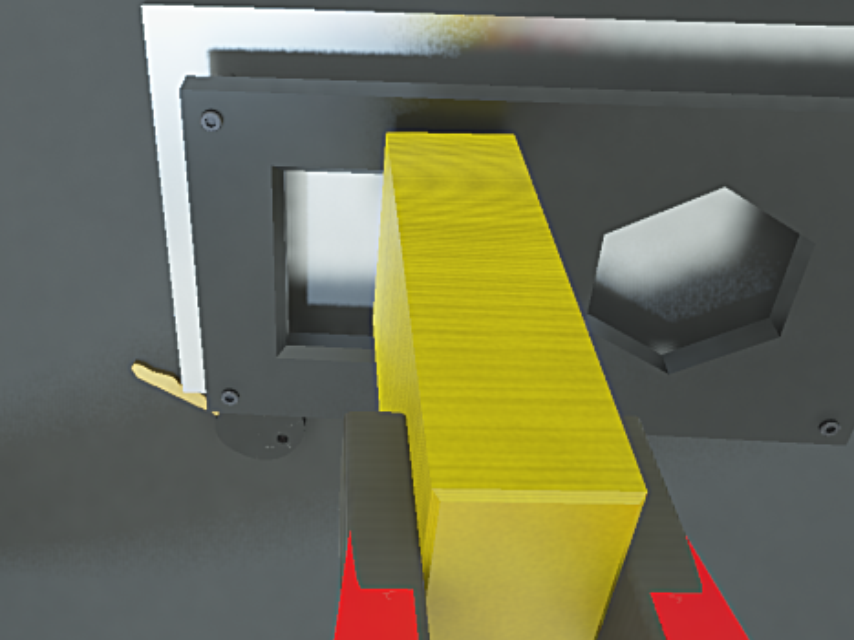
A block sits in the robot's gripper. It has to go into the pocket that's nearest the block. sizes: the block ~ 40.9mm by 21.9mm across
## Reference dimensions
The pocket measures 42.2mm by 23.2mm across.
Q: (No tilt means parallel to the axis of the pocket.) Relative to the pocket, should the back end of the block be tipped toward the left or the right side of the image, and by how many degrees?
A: Toward the left side, 4 degrees
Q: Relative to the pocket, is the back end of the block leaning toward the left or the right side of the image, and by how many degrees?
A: Toward the right side, 4 degrees
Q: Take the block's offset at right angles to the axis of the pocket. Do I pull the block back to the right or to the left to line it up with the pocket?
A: left
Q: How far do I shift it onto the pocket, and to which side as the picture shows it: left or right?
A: 18.1 mm to the left
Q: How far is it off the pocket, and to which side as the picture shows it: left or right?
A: 18.1 mm to the right
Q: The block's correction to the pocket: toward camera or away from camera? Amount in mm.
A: Away from camera, 12.2 mm.
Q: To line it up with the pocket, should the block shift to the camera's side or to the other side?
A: the other side
